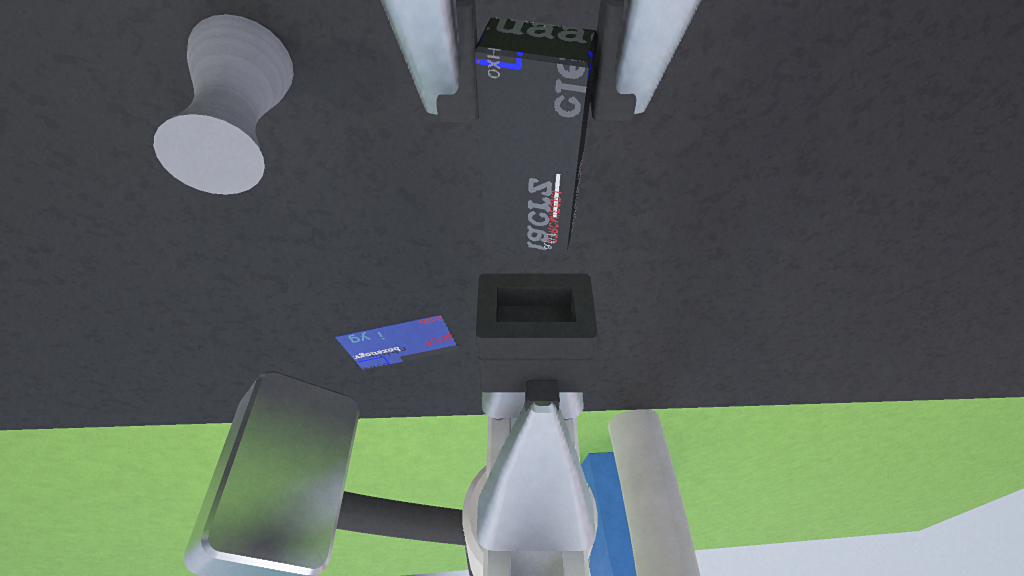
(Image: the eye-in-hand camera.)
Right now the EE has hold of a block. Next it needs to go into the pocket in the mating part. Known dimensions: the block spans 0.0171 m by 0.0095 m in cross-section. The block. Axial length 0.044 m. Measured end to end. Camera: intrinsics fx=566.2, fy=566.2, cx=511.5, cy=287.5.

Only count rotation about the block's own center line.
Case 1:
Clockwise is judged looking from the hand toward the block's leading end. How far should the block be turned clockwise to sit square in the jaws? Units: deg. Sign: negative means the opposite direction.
-14.0

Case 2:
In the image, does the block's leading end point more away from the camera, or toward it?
away

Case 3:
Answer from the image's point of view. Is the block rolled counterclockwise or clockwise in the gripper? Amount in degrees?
clockwise, 14.0°

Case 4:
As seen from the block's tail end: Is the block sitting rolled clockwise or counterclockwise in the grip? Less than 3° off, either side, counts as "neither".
clockwise

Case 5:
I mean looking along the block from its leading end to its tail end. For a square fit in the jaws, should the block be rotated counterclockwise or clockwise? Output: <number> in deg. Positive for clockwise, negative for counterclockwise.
14.0
